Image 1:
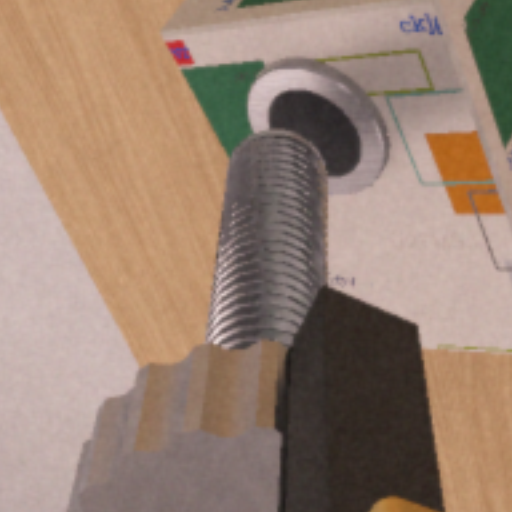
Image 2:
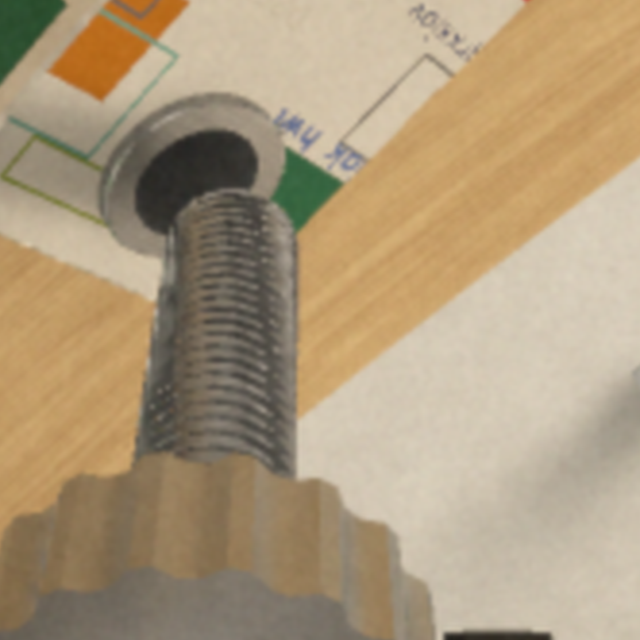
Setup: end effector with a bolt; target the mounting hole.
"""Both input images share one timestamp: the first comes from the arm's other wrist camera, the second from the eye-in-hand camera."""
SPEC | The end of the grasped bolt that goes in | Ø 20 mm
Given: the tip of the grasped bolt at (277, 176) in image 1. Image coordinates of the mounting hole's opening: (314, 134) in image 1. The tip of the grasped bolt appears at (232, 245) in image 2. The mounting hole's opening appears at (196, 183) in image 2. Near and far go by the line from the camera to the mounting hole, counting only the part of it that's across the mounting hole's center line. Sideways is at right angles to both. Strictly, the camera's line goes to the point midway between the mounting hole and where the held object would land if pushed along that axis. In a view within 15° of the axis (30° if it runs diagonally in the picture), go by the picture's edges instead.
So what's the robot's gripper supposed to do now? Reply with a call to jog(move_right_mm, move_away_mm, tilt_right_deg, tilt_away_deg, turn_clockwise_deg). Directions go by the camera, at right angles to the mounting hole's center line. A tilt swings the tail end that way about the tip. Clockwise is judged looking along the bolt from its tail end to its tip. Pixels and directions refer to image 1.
jog(1.5, 0.1, -13, 29, 0)
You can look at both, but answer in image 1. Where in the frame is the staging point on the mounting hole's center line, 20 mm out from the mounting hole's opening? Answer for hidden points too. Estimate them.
(269, 203)
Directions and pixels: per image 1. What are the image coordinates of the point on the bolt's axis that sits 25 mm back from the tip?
(273, 241)
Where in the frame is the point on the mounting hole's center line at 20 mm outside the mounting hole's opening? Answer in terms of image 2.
(252, 263)
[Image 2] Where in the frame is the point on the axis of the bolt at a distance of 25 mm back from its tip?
(225, 325)
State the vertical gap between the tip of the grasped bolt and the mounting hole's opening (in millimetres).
14 mm
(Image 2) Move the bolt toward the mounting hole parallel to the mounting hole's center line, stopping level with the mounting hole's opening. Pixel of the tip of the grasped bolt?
(195, 191)
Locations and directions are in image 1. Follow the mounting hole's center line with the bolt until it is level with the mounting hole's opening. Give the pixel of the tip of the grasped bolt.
(308, 129)
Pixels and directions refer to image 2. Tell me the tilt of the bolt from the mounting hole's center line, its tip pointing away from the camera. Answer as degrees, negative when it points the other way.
+27.5
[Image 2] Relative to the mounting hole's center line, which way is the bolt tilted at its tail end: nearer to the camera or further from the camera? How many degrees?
Nearer, 27.5 degrees
